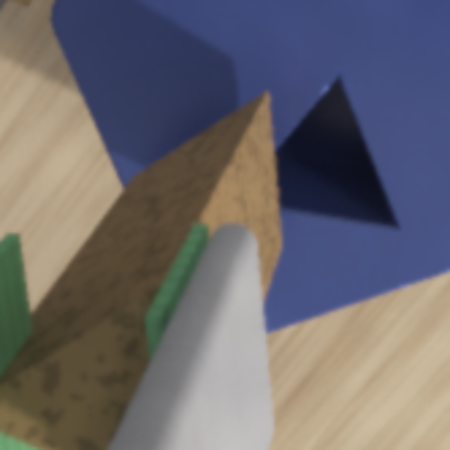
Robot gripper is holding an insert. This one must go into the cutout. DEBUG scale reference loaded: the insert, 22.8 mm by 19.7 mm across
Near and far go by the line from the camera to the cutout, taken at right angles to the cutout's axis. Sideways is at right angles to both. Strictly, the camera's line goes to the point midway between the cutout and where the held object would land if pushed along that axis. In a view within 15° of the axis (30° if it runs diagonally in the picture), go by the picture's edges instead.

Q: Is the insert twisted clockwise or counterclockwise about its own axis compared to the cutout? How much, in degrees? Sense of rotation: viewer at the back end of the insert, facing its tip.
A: Clockwise, 17 degrees
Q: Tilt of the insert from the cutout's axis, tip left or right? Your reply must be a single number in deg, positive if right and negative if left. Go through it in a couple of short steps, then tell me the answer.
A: Tip at (228, 171)
50 mm back along its center line: (144, 331)
If it were straight, that would be at (144, 331)
The difference has a component of 0.0 px left
At about 10.07 px/mm, that's 0.0 / 10.07 = 0.0 mm
Its back end leans asin(0.0 / 50) = 0° that way
So: 0
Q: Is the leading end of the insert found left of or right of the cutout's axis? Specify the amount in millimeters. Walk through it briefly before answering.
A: Tip at (228, 171), cutout at (322, 169)
Gap along the axis ≈ 3.7 mm
Pushed straight in, it lands at (232, 163)
Its miss has a component of 85.9 px left
Scale that way ≈ 7.12 px/mm
Offset = 85.9 / 7.12 = 12.1 mm
So: Left, 12.1 mm
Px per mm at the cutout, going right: 7.1
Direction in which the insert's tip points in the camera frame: [-0.01, -0.23, 0.97]
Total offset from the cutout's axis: 12.7 mm
